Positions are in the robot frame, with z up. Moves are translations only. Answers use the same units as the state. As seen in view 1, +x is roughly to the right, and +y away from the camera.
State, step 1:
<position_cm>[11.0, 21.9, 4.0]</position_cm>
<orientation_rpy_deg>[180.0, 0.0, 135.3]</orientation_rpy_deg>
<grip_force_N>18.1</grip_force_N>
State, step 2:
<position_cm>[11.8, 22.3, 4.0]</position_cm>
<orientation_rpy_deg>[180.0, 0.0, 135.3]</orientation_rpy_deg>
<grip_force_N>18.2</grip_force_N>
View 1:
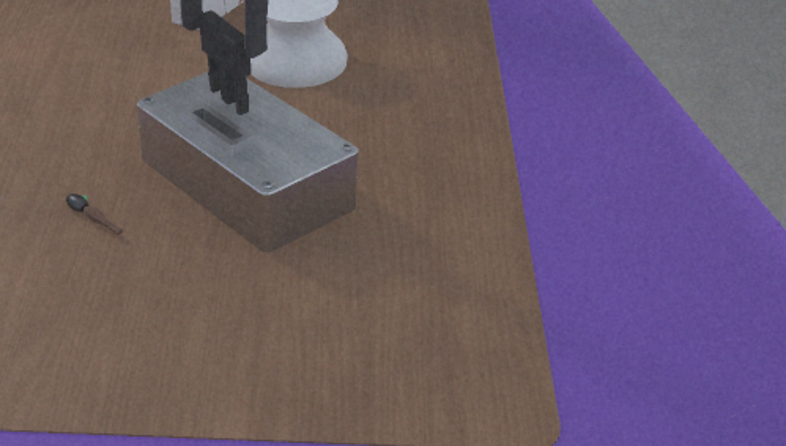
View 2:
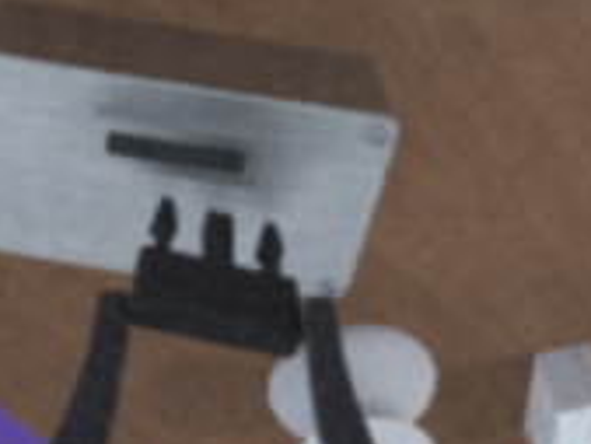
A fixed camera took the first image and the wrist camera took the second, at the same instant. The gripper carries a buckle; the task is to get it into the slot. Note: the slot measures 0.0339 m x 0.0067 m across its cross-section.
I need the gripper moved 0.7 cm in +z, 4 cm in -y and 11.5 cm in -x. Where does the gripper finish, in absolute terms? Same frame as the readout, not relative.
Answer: [0.3, 18.3, 4.7]
